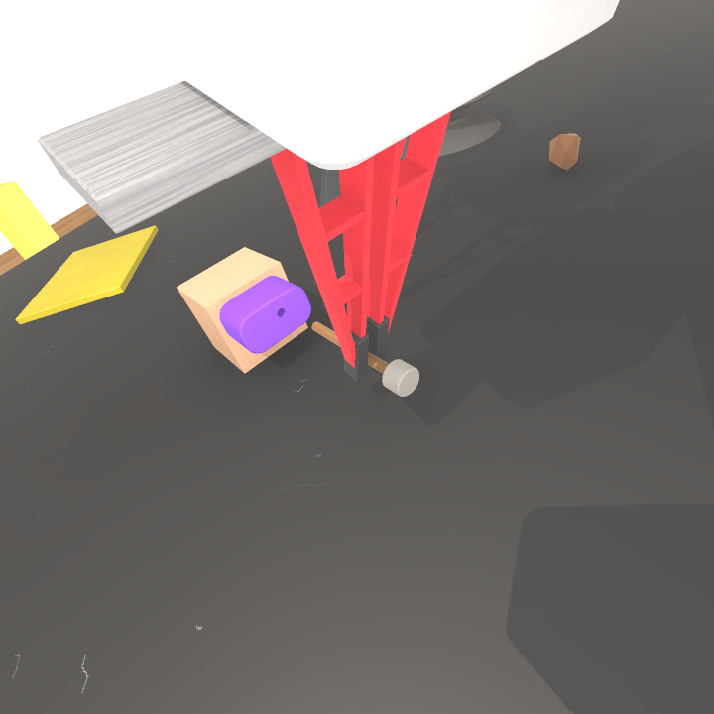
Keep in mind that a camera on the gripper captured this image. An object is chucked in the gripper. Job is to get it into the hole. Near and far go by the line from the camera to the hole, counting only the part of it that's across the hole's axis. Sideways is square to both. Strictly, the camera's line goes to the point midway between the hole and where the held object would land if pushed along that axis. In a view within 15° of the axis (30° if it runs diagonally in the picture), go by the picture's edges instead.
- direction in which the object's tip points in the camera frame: [-0.64, -0.40, 0.65]
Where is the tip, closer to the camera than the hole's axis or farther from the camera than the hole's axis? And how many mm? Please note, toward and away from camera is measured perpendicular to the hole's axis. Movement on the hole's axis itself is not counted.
4.7 mm farther
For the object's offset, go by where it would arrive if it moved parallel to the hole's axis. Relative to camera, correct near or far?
Near
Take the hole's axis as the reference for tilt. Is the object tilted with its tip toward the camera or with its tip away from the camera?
It's tilted 2° with its tip toward the camera.
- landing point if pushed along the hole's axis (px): (291, 312)
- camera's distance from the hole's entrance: 20.3 cm
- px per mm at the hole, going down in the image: 2.1
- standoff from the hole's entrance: 20.6 mm
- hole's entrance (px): (281, 313)
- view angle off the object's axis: 42 degrees
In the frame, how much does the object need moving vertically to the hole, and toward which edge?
2.5 mm, toward the bottom edge
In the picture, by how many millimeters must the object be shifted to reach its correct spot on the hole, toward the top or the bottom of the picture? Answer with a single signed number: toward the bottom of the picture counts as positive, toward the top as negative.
+2.5 mm
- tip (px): (315, 326)
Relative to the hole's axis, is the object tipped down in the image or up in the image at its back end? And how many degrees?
1 degree down
